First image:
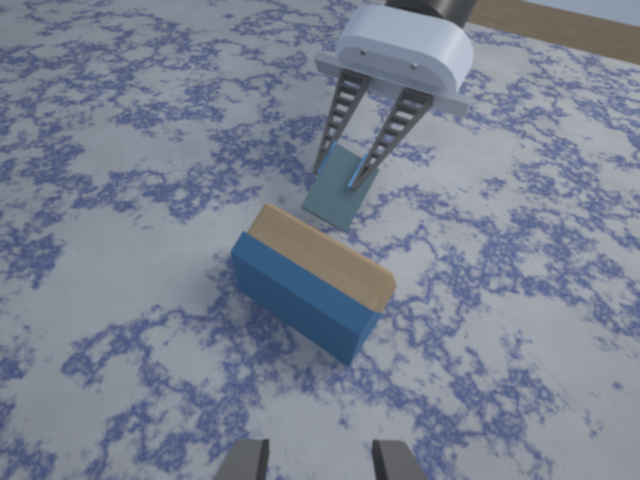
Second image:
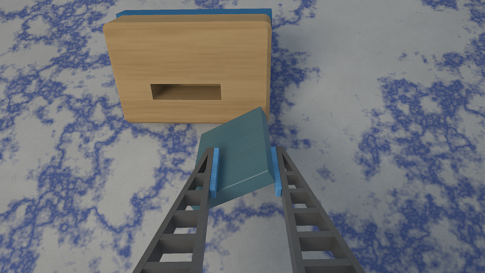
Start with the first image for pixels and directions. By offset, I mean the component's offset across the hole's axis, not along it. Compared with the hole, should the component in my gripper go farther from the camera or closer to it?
It should go closer to the camera.
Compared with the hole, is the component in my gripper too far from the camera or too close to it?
It's too far from the camera.
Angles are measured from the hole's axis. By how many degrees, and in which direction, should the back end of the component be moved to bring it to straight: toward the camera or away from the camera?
3°, toward the camera
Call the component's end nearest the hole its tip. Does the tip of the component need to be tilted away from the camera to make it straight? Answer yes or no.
yes
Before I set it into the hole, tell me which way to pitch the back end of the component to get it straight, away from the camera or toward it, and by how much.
Toward the camera by 3°
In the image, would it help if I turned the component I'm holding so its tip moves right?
No
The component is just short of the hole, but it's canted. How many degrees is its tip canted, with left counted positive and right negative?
-3°
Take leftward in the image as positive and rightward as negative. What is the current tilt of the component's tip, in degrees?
-3°
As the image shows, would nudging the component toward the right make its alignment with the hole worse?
No
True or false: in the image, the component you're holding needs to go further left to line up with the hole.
False
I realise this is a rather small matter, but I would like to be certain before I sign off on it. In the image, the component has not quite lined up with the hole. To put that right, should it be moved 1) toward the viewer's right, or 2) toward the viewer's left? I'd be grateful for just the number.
1
